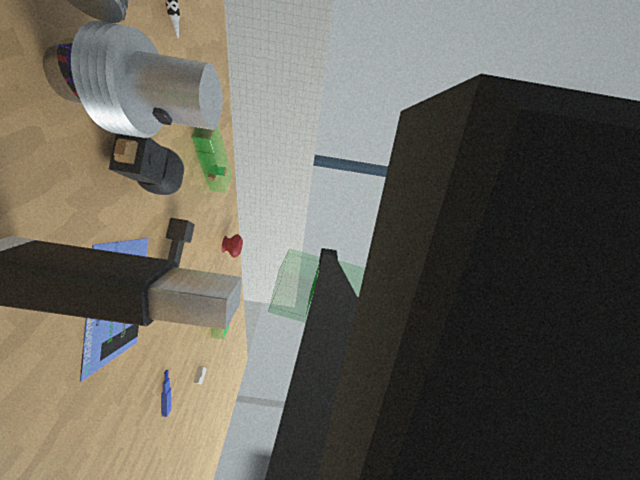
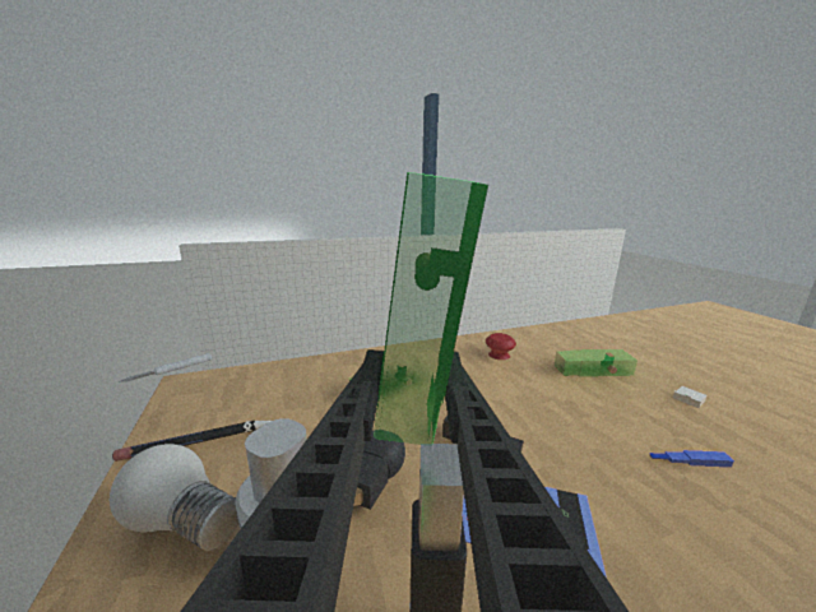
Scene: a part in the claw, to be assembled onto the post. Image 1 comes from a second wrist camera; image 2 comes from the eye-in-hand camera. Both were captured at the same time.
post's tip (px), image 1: (234, 301)
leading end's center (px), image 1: (279, 278)
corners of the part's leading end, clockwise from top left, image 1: (289, 247), (279, 284), (267, 313), (278, 270)
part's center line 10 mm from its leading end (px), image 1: (302, 284)
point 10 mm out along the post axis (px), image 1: (257, 305)
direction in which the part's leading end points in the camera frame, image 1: [-0.96, -0.28, -0.03]
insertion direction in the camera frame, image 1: [-0.99, -0.15, -0.03]
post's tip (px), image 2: (441, 463)
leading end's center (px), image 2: (404, 417)
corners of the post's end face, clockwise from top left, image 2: (420, 443), (458, 444), (465, 486), (421, 484)
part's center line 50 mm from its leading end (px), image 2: (427, 278)
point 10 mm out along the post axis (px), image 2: (442, 439)
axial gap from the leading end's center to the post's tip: 17 mm
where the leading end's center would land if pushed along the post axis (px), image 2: (403, 458)
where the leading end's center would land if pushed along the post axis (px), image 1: (237, 271)

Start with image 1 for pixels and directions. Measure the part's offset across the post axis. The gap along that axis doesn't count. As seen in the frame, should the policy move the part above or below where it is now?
Below

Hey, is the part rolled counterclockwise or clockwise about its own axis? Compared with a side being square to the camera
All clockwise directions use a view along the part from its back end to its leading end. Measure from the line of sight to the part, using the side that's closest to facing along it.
counterclockwise

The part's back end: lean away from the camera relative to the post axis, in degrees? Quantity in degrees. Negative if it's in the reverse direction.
2

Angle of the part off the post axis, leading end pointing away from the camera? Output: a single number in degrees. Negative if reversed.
-2

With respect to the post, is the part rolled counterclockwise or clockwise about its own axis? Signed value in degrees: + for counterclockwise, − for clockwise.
0

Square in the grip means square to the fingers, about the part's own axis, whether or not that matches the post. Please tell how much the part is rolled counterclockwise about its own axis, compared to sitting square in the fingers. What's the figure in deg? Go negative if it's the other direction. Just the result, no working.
0

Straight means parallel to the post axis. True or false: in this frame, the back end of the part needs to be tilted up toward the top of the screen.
True

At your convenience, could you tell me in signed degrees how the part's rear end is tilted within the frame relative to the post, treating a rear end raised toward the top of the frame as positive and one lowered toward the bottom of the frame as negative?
-7°

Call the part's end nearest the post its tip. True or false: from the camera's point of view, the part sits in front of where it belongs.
True

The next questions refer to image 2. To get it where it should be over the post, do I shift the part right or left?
right

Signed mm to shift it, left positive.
-13 mm
